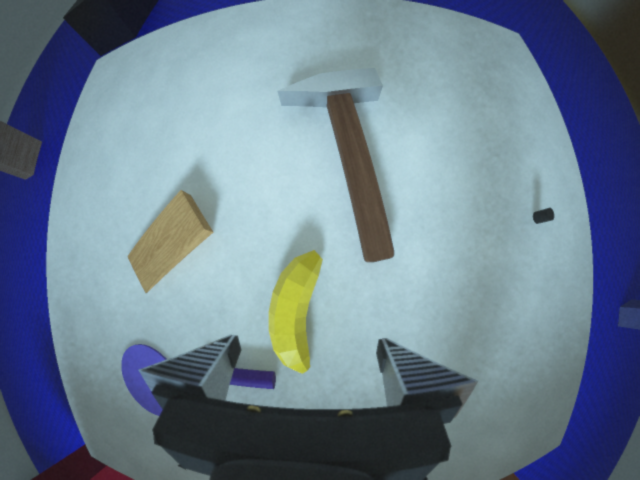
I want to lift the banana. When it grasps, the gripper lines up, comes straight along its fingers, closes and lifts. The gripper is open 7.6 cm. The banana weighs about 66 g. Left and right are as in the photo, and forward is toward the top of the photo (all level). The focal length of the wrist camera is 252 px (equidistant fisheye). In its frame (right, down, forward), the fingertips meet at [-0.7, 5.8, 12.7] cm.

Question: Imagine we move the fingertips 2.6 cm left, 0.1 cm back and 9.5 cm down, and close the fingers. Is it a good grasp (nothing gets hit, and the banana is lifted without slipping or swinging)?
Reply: Yes

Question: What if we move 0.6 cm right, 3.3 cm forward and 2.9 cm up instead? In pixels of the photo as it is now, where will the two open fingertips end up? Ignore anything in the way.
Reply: [228, 290] and [405, 292]

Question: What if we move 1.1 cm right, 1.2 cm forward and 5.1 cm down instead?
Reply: [276, 308] and [378, 308]

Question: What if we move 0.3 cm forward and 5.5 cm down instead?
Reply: [262, 318] and [362, 320]

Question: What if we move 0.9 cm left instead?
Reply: [225, 341] and [361, 346]

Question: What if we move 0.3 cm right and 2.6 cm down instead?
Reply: [257, 331] and [374, 333]

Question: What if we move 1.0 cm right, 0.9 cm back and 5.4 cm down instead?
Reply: [275, 334] and [375, 334]
